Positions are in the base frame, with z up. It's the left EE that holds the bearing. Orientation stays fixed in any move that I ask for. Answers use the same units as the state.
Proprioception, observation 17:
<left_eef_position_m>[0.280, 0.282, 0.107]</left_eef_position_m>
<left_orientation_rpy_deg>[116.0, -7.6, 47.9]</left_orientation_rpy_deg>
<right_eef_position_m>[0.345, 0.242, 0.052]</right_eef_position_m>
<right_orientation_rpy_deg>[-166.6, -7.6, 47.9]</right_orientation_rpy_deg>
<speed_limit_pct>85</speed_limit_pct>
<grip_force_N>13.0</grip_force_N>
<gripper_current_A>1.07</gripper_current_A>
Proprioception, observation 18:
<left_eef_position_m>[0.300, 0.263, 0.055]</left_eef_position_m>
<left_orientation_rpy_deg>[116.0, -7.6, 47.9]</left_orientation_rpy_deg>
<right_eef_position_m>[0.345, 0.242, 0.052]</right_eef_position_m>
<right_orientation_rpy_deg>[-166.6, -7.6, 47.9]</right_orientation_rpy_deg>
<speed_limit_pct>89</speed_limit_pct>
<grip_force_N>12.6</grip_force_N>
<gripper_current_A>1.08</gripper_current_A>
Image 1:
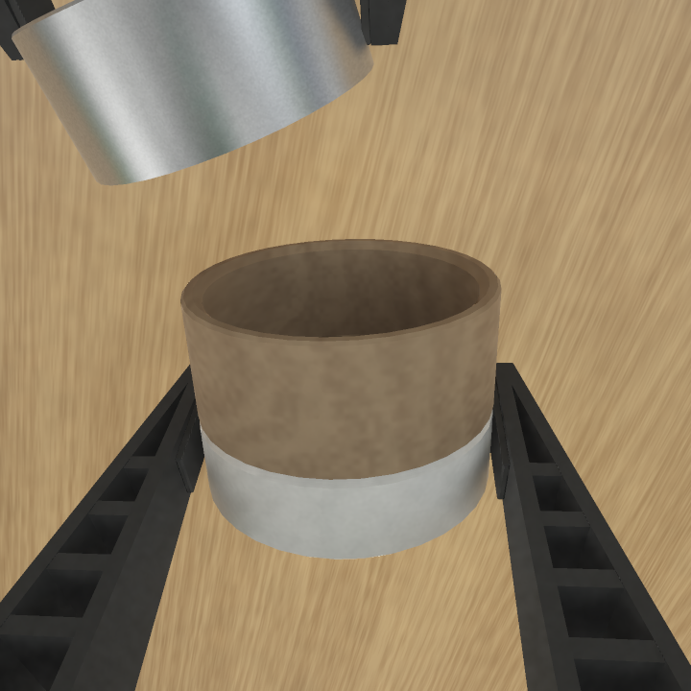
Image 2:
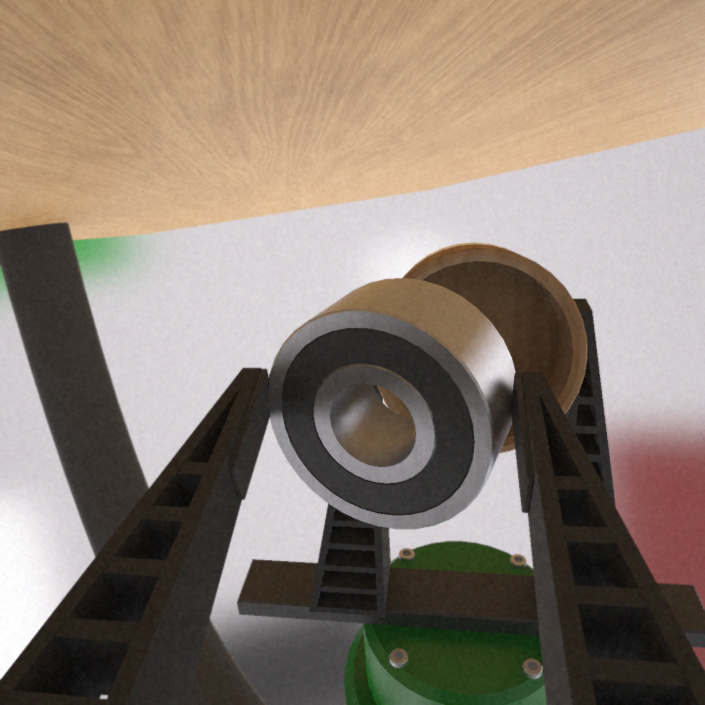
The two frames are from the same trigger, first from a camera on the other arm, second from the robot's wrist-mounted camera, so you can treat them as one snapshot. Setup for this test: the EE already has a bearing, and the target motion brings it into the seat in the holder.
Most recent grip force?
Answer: 12.6 N
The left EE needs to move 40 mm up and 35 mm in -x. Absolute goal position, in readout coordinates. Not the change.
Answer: [0.265, 0.263, 0.095]
